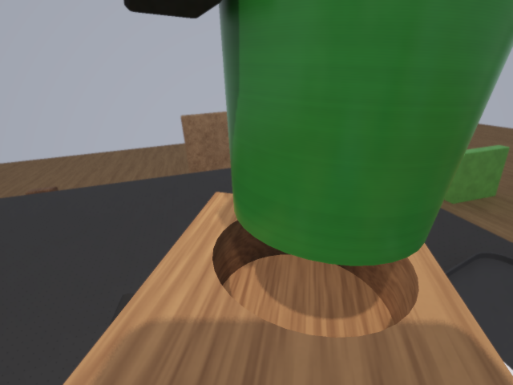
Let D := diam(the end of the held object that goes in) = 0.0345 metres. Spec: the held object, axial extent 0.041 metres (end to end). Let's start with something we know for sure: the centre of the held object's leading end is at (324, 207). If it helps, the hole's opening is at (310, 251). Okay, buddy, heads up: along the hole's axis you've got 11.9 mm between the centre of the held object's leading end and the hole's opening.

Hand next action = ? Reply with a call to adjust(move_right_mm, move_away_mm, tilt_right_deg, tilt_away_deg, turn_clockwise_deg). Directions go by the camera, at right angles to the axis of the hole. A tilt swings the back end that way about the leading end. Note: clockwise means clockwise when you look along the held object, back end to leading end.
adjust(-1.4, 1.9, 0, 0, 0)

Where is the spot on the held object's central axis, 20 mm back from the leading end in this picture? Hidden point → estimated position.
(341, 97)

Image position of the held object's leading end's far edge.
(327, 177)

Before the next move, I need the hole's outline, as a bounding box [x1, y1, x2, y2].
[212, 208, 418, 336]

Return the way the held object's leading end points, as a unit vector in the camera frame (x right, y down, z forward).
[-0.04, 0.91, 0.41]

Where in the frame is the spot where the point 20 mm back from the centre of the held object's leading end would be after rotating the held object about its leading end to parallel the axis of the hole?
(341, 97)

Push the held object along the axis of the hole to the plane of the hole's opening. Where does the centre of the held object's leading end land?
(316, 258)

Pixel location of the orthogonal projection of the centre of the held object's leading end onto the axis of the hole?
(317, 202)
